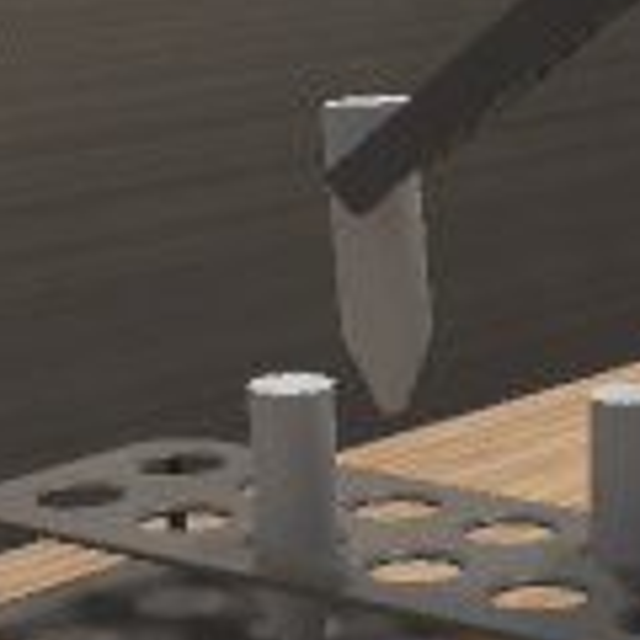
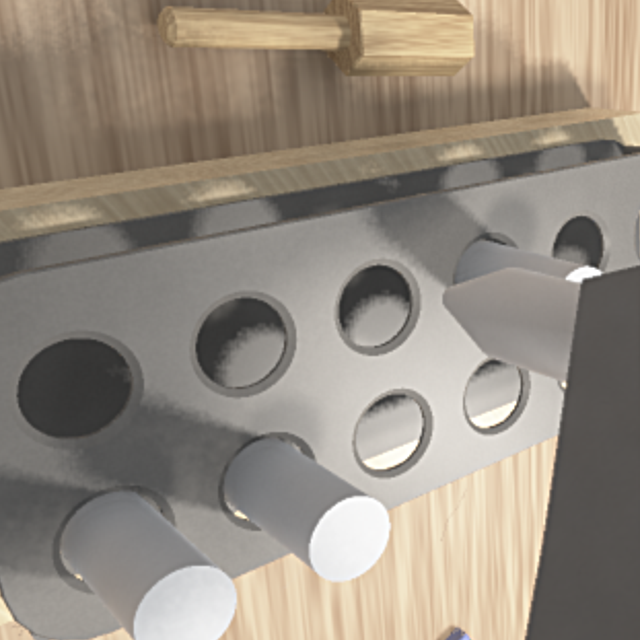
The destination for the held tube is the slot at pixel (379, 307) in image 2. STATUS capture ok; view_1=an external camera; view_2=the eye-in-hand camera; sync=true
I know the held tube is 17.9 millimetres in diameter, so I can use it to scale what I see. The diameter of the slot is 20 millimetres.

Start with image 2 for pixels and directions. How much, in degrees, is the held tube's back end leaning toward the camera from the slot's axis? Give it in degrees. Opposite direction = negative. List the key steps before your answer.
If it were straight, the held tube would be seen about 38° from end-on
It's seen about 43° from end-on
Its back end leans 43 - 38 = 5° away from the camera, so its leading end points toward the camera
Final answer: -5

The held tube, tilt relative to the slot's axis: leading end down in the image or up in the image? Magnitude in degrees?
Down, 2°

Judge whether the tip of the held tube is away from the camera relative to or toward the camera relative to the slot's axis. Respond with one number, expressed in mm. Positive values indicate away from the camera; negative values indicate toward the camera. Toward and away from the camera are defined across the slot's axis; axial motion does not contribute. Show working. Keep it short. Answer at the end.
Image 2: leading end at (450, 297), slot at (379, 307)
Image 1: leading end at (394, 410), slot at (414, 564)
Let g be the gap along the axis, d the offset away from image 2's camera, and s the offset downward in image 2
s ≈ -7.2 mm
In image 2 it looks 12.2 mm out along the axis: 0.57 g + 0.82 d + 0.02 s = 12.2
In image 1 it looks 31.2 mm out along the axis: 0.95 g + 0.28 d + 0.1 s = 31.2
Solving: g = 36.7 mm, d = -10.4 mm
Final answer: -10.4
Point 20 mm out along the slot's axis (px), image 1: (412, 472)
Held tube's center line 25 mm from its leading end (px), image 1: (383, 289)
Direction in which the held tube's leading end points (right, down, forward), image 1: [0.06, 0.99, 0.15]
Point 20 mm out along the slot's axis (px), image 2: (428, 326)
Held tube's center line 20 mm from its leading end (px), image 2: (522, 317)
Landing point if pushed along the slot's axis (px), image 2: (354, 265)
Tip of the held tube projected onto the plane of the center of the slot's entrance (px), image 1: (398, 582)

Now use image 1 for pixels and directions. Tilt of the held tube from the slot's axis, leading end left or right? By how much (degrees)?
Right, 4°
